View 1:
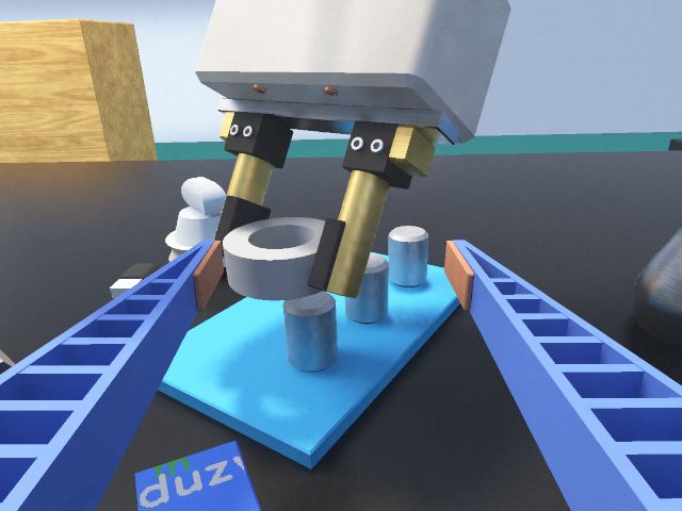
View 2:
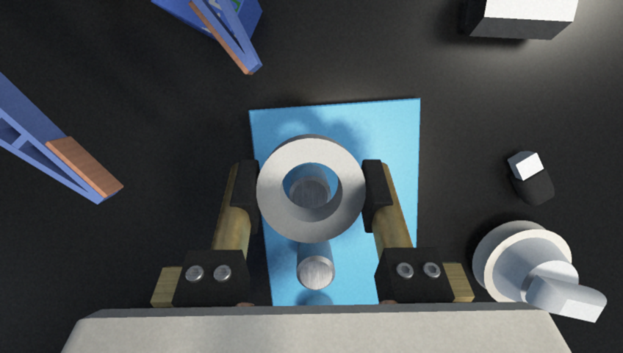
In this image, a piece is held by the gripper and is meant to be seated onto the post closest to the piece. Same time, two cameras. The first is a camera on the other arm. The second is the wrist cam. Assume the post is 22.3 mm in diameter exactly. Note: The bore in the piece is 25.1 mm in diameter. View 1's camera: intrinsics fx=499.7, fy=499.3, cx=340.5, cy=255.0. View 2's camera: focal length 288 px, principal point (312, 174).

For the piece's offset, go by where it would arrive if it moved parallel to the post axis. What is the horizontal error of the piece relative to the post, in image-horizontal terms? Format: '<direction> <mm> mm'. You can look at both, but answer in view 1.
left 8.8 mm
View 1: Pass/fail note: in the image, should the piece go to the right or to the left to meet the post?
To the right
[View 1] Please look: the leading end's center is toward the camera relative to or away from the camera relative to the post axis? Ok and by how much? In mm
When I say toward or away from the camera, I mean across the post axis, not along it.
Toward, 9.6 mm
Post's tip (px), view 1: (309, 298)
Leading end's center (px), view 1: (285, 273)
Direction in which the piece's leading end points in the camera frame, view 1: [0.04, 0.92, 0.40]
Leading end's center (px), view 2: (310, 182)
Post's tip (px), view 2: (310, 197)
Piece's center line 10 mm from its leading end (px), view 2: (310, 188)
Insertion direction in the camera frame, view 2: [-0.03, -0.26, 0.97]
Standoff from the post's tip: 16.8 mm
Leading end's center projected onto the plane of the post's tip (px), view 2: (309, 173)
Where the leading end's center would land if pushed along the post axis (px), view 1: (288, 311)
